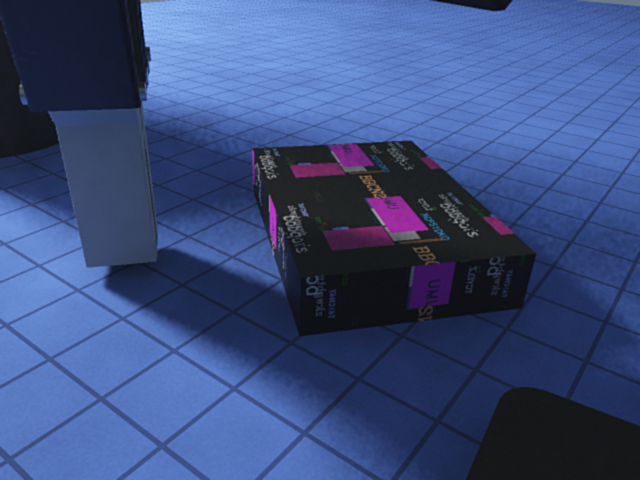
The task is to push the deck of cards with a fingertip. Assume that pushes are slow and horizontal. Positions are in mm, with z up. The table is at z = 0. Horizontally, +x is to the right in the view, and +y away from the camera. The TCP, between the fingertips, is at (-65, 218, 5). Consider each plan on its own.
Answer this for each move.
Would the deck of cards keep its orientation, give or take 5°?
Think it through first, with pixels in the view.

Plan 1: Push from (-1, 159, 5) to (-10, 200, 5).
Center of mass: (367, 216)
Path: (327, 386) to (291, 283)
Looking along the push, its line passes 32 mm left of the center of mass.
Pushing on the left turns it clockwise.
Answer: No.

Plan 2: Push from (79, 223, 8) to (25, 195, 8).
Center of mass: (367, 216)
Path: (566, 243) to (417, 285)
Looking along the push, its line passes 41 mm left of the center of mass.
Pushing on the left turns it clockwise.
Answer: No.

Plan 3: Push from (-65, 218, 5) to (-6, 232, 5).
Center of mass: (367, 216)
Path: (124, 247) to (310, 232)
Looking along the push, its line passes 1 mm left of the center of mass.
That leaves almost no lever to turn it.
Answer: Yes.

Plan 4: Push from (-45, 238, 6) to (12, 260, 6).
Center of mass: (367, 216)
Path: (198, 217) to (357, 195)
Looking along the push, its line passes 24 mm left of the center of mass.
Pushing on the left turns it clockwise.
Answer: No.

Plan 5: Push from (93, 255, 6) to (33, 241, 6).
Center of mass: (367, 216)
Path: (568, 206) to (419, 218)
Looking along the push, its line passes 1 mm right of the center of mass.
That leaves almost no lever to turn it.
Answer: Yes.
